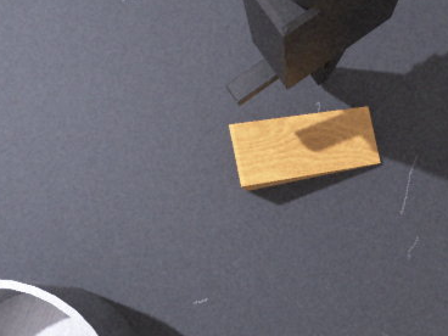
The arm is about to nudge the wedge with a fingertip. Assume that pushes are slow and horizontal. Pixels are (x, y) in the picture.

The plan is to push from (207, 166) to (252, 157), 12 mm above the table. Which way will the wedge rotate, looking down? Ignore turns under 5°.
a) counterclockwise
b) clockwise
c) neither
c
